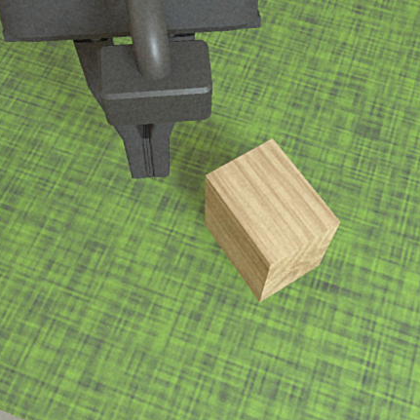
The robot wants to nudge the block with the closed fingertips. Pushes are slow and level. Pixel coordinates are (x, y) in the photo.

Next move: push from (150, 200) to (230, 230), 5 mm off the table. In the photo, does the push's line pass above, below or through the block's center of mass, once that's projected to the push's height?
Through it

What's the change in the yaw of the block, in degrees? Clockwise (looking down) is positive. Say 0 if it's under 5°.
0
